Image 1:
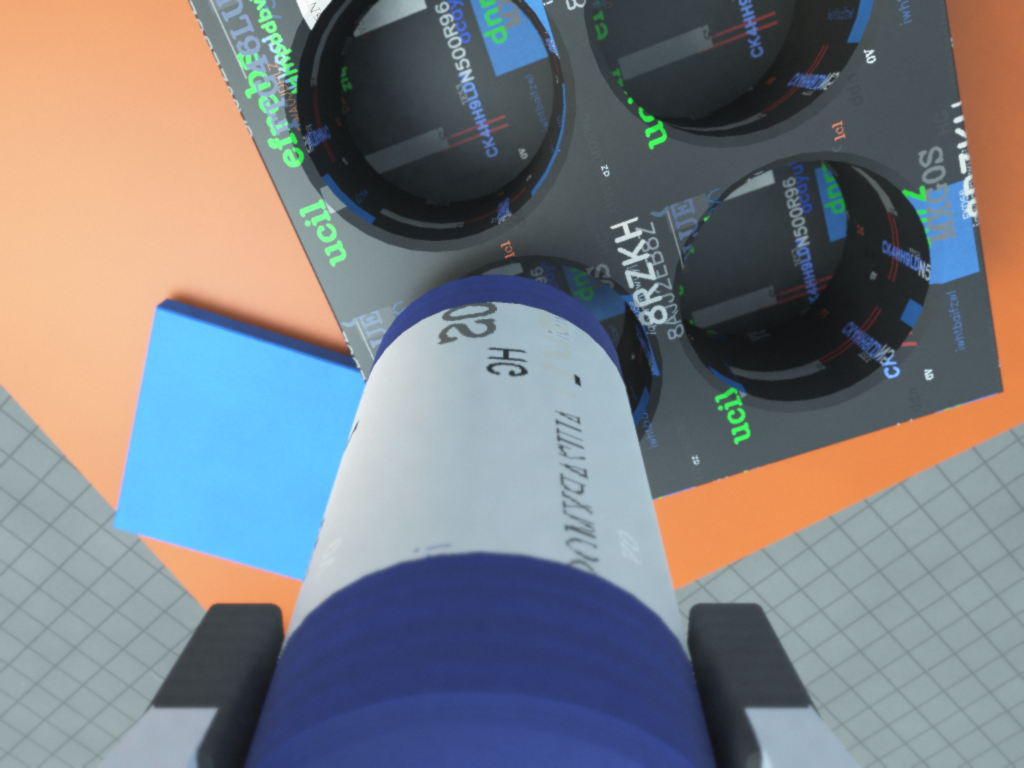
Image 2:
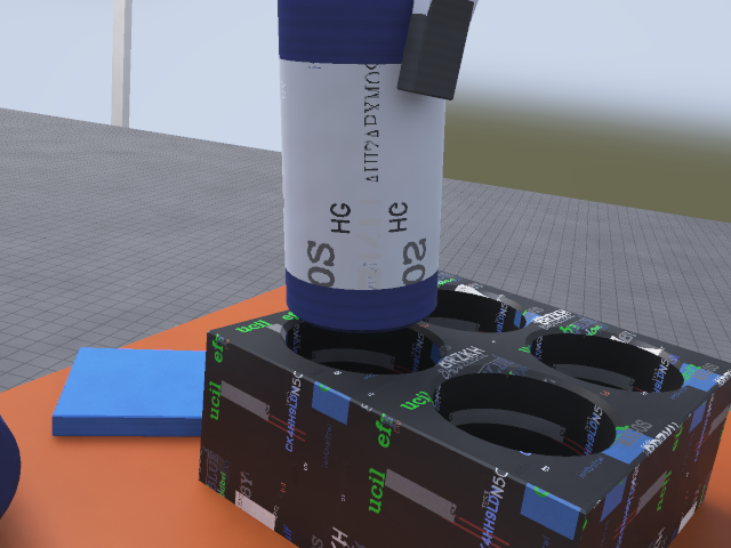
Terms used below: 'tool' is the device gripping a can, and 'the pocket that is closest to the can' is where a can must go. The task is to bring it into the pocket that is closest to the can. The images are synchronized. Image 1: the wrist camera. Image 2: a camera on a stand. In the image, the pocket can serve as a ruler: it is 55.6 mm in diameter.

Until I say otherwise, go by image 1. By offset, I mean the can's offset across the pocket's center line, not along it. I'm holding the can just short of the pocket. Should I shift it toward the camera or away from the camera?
I should shift it away from the camera.

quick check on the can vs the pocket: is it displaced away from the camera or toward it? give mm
toward the camera, 2.9 mm

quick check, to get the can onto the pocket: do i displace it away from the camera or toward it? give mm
away from the camera, 2.9 mm

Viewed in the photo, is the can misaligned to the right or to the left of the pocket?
Left

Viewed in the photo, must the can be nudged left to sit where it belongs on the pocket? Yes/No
No

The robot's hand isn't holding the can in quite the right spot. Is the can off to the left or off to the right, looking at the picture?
It's off to the left.

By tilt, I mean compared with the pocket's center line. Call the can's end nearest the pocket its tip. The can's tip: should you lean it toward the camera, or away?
away

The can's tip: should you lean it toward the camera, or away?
away

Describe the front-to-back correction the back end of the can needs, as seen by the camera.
Leaning toward the camera
